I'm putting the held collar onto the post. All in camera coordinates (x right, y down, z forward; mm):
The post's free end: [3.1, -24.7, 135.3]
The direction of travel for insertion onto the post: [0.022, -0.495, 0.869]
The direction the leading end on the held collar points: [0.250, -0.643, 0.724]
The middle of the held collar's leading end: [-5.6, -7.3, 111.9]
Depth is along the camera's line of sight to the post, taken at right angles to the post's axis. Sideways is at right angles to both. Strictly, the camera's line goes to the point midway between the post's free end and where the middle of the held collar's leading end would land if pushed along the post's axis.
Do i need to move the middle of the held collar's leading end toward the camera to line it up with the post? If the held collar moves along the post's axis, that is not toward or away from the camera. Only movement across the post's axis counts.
Yes
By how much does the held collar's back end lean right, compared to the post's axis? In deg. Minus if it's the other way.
-12
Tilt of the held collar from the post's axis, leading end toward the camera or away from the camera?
Toward
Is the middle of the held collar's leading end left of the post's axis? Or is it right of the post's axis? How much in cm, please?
Left, 0.78 cm
